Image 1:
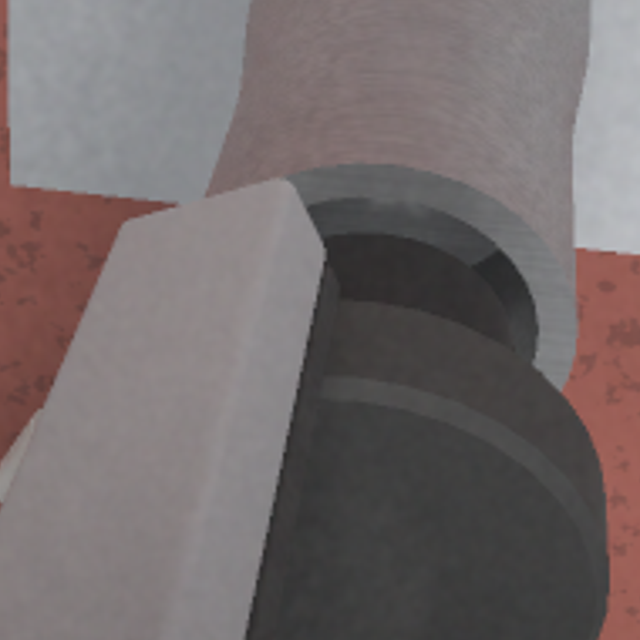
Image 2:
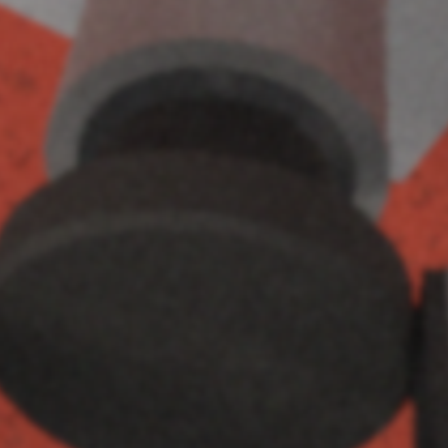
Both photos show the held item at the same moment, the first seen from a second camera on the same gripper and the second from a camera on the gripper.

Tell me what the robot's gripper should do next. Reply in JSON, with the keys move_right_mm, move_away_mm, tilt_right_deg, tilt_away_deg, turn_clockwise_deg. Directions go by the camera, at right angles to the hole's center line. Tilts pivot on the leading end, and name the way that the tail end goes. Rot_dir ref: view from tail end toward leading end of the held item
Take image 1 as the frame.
{"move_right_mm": 0.0, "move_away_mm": 0.0, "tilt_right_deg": 0, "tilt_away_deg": 0, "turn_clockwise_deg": 0}
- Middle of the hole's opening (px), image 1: (374, 331)
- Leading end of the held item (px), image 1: (371, 347)
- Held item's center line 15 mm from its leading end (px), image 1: (349, 488)
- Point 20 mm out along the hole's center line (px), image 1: (345, 522)
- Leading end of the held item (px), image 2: (213, 188)
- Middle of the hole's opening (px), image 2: (215, 175)
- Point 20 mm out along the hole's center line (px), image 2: (197, 319)
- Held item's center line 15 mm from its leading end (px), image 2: (200, 295)
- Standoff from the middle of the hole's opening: 2 mm
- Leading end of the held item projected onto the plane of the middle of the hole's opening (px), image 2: (215, 175)
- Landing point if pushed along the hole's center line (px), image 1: (374, 331)
